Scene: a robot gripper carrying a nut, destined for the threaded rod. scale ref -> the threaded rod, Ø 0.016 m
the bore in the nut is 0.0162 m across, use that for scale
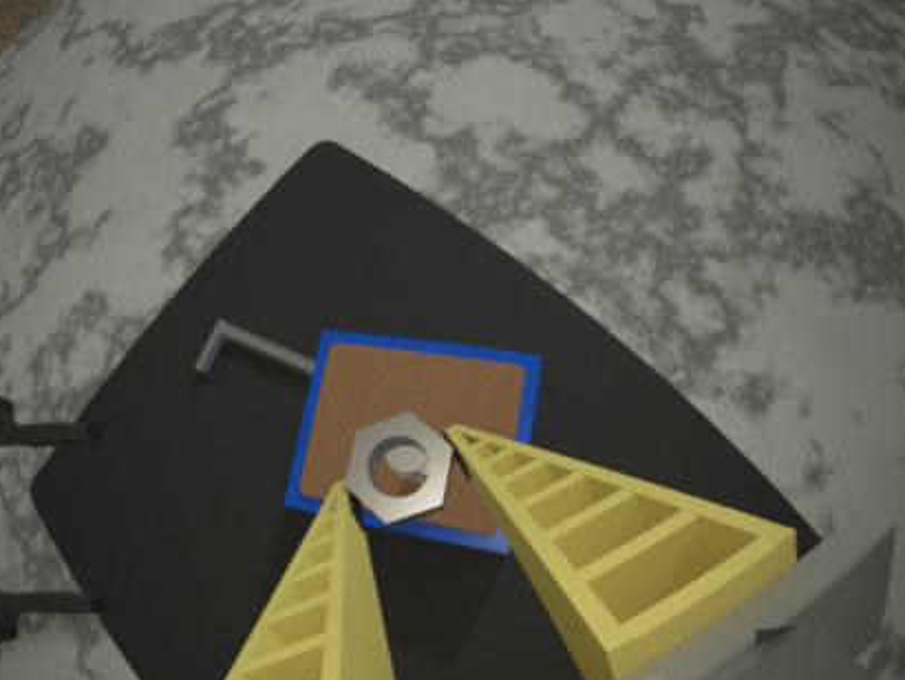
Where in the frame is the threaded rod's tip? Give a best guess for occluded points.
(406, 449)
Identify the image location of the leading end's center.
(404, 474)
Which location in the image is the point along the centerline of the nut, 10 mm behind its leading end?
(399, 468)
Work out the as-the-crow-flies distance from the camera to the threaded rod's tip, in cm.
17.3 cm
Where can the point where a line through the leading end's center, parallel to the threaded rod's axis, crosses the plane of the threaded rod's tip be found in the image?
(416, 479)
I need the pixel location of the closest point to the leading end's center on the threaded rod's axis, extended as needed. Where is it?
(394, 441)
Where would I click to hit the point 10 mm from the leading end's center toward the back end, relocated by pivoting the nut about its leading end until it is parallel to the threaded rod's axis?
(396, 470)
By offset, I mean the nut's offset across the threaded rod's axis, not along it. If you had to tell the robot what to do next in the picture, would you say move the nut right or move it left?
I'd say move it left.
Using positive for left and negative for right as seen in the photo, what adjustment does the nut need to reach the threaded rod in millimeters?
+2.7 mm
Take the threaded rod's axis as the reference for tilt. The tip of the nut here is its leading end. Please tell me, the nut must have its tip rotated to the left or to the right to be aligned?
To the right.
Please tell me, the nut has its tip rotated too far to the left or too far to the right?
Too far to the left.
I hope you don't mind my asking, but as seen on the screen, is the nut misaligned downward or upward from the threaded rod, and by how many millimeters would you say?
Downward, 9.5 mm
